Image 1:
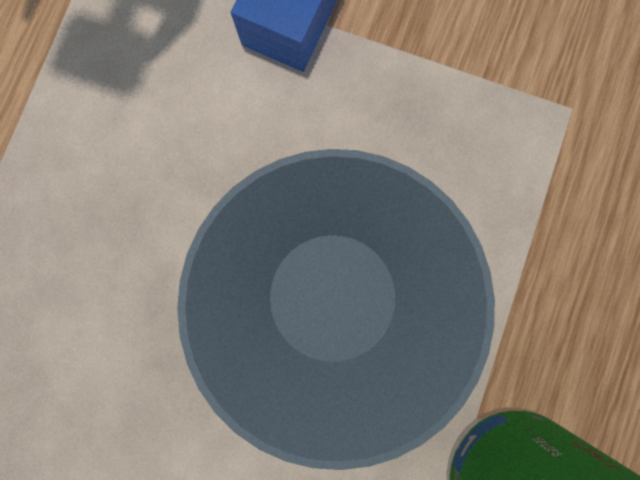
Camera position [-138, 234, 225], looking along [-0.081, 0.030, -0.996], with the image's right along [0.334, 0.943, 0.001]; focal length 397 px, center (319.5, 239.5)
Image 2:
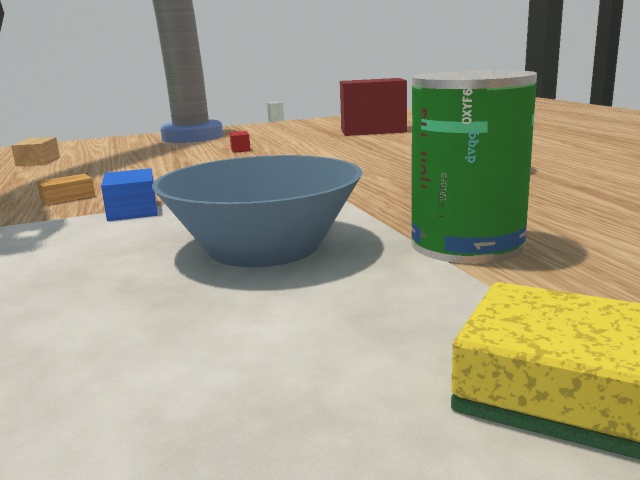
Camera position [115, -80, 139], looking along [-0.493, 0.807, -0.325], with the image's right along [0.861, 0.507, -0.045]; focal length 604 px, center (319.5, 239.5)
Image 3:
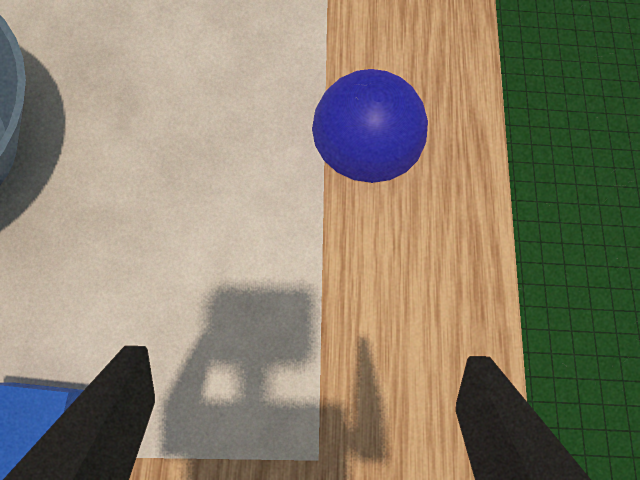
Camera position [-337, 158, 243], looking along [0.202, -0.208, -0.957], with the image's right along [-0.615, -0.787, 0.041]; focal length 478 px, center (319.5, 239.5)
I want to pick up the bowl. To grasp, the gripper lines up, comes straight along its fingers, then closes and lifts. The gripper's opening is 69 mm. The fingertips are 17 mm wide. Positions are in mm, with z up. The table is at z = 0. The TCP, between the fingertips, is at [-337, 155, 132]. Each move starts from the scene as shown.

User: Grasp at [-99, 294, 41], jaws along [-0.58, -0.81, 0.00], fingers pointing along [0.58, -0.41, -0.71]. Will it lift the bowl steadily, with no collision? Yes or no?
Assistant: No

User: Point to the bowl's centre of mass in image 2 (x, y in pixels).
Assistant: [261, 216]

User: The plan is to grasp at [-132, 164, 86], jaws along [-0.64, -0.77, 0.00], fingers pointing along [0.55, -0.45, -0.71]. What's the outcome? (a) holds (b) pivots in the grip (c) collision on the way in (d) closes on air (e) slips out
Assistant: d
